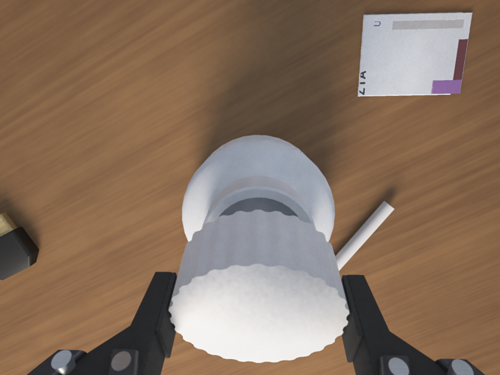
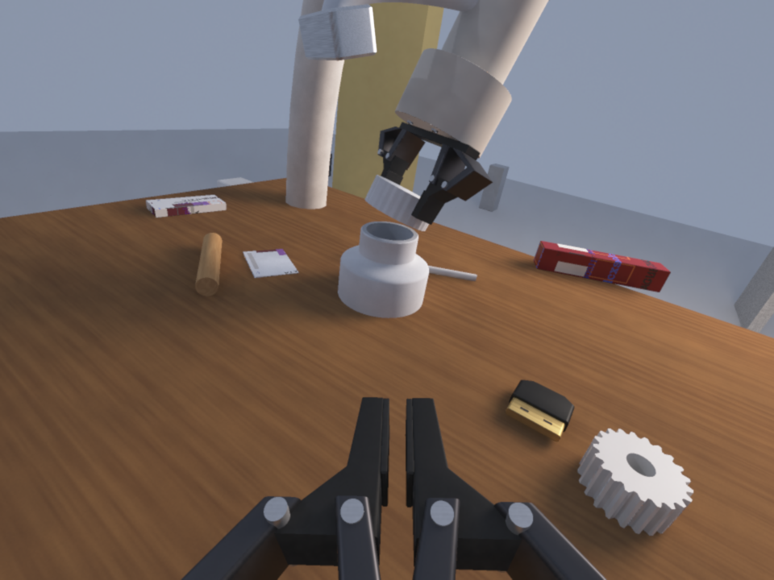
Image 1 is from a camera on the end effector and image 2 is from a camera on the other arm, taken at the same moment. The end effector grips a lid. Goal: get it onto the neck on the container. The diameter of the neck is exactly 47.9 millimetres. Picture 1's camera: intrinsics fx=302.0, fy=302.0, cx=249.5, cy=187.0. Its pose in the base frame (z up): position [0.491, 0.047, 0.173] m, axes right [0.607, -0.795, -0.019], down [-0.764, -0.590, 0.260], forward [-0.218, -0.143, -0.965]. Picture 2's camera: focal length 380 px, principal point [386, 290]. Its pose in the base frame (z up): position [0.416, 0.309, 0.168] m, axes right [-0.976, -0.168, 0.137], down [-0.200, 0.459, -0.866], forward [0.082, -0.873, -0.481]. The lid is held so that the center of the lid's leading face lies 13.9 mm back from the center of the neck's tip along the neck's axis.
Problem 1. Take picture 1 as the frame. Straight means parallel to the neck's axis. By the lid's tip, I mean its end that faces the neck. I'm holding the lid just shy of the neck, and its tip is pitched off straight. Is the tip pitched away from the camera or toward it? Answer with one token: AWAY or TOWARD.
TOWARD

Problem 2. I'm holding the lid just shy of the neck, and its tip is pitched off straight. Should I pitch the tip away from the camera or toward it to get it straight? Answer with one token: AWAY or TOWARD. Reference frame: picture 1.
AWAY

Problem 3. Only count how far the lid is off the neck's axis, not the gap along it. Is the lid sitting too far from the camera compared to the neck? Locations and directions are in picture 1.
Yes

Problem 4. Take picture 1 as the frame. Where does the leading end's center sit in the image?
[258, 266]

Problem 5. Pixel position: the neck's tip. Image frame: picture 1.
[258, 243]

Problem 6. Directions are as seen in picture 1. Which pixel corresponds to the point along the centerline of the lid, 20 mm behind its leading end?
[258, 318]

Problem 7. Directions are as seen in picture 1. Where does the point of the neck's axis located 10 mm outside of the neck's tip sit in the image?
[258, 255]

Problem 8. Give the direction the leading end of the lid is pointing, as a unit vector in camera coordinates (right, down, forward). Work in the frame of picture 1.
[0.03, -0.59, 0.80]

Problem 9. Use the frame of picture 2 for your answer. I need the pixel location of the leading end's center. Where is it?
[395, 214]

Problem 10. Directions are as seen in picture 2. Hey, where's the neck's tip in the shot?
[390, 231]

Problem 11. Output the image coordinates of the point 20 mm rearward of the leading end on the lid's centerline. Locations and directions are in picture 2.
[406, 192]

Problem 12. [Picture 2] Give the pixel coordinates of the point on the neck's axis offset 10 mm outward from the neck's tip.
[391, 219]

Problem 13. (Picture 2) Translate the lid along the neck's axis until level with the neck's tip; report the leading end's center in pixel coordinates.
[392, 231]

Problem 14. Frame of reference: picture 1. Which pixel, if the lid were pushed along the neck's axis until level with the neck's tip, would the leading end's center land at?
[258, 249]
